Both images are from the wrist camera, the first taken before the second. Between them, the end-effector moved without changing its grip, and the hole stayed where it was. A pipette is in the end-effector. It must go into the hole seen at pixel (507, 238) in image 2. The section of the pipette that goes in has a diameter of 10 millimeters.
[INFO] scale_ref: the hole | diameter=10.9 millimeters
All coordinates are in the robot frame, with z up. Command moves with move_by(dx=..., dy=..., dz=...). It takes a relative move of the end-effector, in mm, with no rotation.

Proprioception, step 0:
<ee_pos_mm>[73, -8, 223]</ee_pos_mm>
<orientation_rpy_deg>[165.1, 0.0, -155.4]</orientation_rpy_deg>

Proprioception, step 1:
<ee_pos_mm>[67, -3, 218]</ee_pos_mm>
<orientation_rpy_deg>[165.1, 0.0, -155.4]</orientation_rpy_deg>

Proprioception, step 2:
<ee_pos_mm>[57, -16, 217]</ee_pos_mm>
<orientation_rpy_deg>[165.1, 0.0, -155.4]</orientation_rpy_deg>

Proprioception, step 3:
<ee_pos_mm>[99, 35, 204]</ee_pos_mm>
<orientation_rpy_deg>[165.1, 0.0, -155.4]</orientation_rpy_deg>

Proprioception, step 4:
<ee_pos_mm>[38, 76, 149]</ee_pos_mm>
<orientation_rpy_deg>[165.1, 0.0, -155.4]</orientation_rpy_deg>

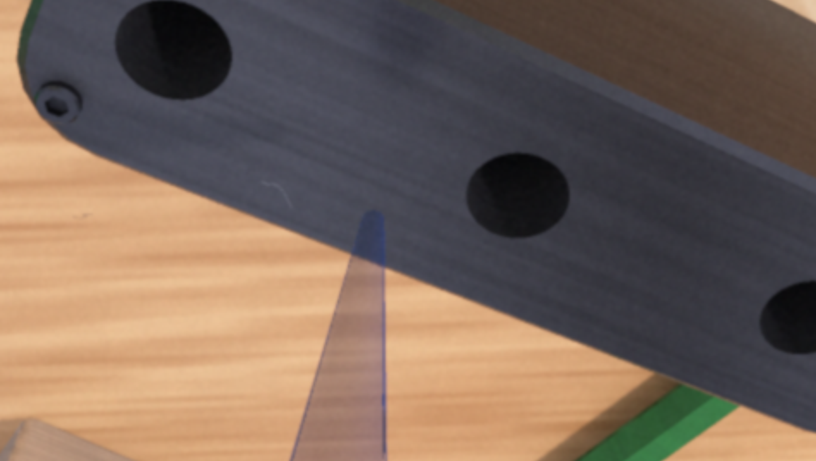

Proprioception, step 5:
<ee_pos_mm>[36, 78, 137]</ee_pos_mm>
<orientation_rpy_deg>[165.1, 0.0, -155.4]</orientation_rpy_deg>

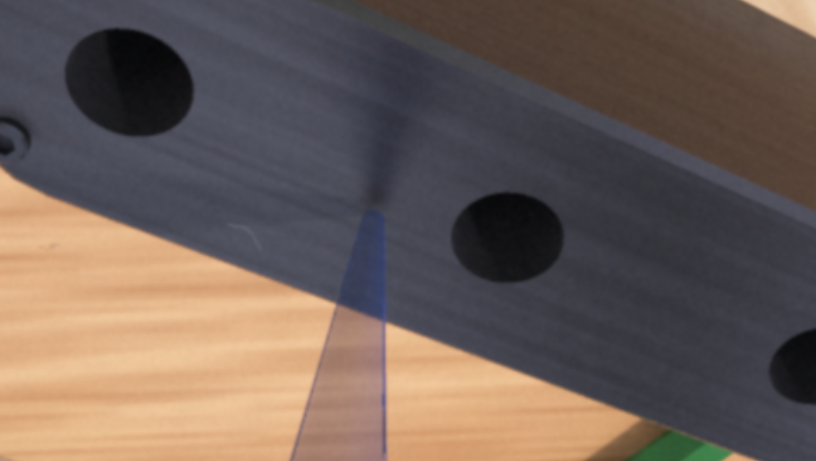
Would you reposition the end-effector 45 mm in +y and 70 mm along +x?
move_by(dx=70, dy=45, dz=0)
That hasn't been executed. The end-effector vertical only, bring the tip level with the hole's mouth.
move_by(dx=0, dy=0, dz=-2)
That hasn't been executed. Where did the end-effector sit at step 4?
[38, 76, 149]
